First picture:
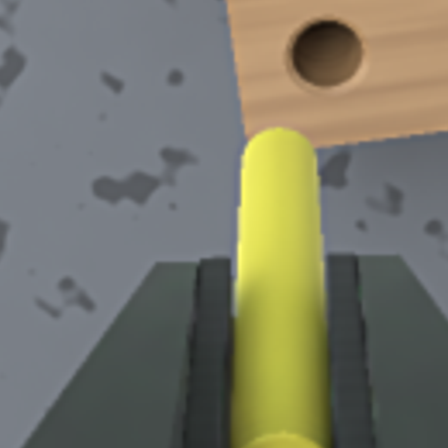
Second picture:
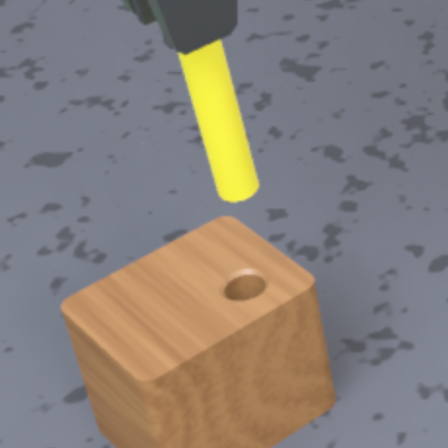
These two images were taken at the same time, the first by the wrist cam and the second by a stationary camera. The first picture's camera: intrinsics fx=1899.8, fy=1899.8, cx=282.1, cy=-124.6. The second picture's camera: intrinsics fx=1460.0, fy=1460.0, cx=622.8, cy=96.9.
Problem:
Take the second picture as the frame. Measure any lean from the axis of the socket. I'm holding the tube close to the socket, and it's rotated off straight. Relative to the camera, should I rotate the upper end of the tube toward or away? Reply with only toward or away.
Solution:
away
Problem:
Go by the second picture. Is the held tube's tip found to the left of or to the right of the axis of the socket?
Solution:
right
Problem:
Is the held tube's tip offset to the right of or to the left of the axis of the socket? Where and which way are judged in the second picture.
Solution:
right
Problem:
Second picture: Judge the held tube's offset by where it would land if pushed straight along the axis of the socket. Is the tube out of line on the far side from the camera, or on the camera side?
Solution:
On the camera side, 5.7 mm.
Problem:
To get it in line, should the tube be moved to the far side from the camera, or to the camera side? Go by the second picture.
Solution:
To the far side from the camera, 5.7 mm.
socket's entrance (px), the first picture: [327, 56]
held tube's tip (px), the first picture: [279, 163]
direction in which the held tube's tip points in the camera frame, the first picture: [0.00, -0.21, 0.98]
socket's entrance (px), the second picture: [244, 284]
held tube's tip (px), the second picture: [238, 188]
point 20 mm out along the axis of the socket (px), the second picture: [226, 199]
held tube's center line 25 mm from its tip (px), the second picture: [207, 73]
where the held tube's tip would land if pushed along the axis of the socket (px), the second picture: [262, 300]
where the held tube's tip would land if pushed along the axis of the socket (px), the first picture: [269, 62]
